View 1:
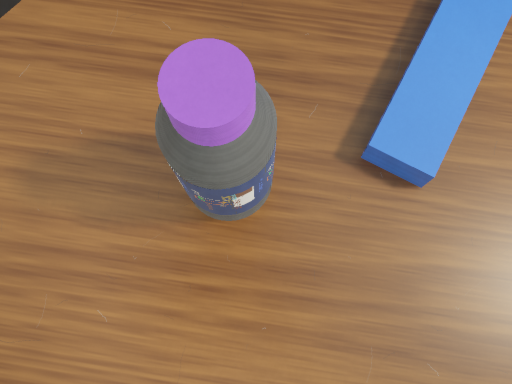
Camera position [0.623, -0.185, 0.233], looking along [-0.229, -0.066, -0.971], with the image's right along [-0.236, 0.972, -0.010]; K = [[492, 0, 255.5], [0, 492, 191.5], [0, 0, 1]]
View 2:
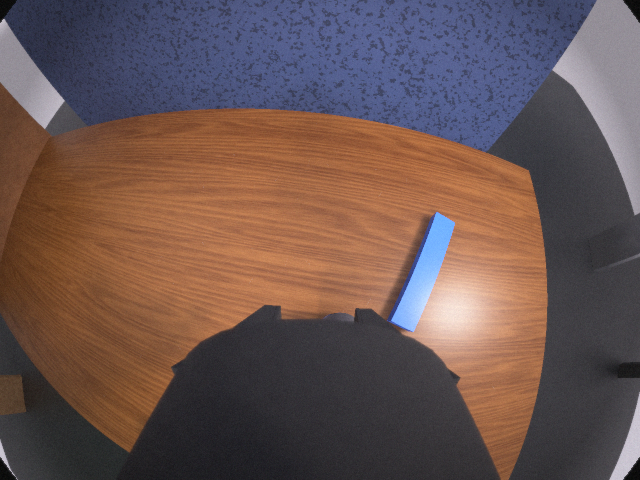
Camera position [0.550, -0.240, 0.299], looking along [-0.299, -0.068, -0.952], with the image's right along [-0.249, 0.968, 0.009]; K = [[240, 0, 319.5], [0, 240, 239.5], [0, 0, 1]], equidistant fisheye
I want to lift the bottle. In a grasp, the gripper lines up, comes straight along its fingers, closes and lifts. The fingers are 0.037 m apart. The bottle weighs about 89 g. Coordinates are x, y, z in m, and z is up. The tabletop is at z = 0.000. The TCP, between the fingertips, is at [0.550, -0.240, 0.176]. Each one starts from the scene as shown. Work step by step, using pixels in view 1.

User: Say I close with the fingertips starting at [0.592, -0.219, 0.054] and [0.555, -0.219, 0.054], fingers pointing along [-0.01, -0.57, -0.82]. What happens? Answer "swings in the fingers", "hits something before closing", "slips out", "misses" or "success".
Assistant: Open fingertips: [189, 206] and [216, 116]
Their height above the table: 0.054 m
Way in: a finger hits the bottle at [254, 92].
Answer: hits something before closing

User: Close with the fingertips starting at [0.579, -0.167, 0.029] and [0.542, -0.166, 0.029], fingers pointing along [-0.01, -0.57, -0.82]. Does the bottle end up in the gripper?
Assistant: Open fingertips: [326, 219] and [345, 138]
Their height above the table: 0.029 m
Way in: clear.
Between the pads: nothing. They close 0.028 m to the side of it.
Answer: No
